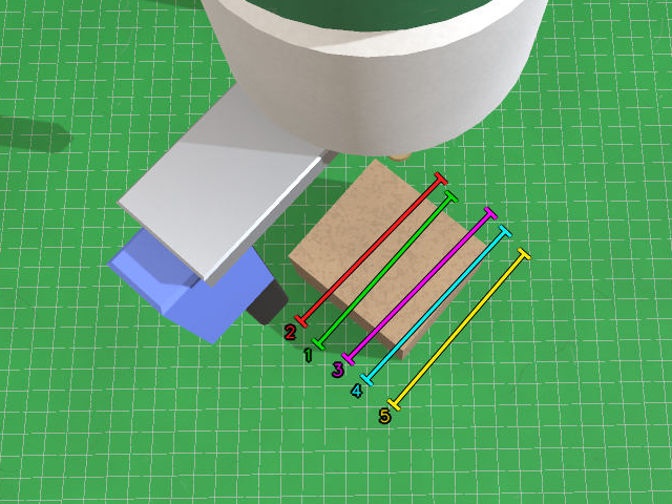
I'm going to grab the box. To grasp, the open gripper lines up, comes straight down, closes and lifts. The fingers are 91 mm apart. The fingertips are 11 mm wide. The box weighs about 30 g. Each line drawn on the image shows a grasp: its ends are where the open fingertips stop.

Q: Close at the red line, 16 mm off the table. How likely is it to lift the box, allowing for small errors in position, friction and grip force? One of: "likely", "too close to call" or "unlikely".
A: likely
